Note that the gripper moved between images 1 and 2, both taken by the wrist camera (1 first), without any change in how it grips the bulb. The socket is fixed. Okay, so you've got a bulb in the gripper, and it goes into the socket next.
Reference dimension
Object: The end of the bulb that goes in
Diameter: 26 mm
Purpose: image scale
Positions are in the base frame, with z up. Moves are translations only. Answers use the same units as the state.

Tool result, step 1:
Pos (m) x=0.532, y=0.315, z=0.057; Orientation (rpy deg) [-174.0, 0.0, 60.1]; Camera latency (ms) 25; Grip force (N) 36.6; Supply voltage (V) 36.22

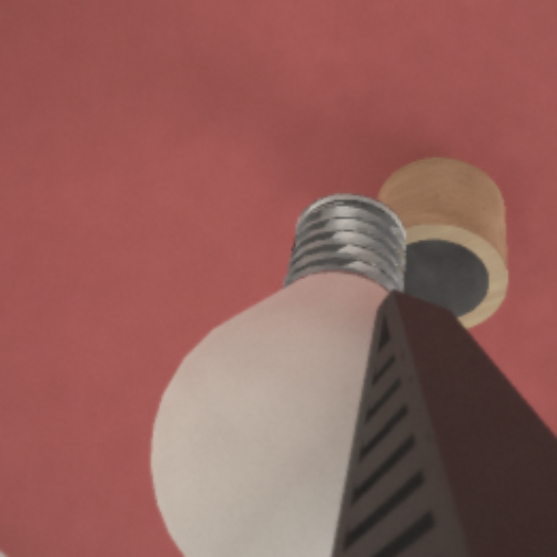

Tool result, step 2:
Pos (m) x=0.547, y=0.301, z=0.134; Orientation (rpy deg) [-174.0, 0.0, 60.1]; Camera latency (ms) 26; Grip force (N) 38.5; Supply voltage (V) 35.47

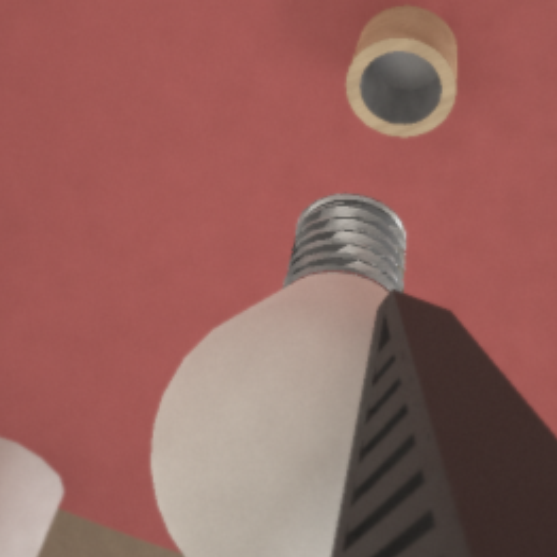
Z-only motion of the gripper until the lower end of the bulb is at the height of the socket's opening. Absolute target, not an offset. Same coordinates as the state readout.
x=0.547, y=0.301, z=0.054

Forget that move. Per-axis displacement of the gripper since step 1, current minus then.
x=0.015, y=-0.014, z=0.077

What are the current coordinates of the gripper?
x=0.547, y=0.301, z=0.134
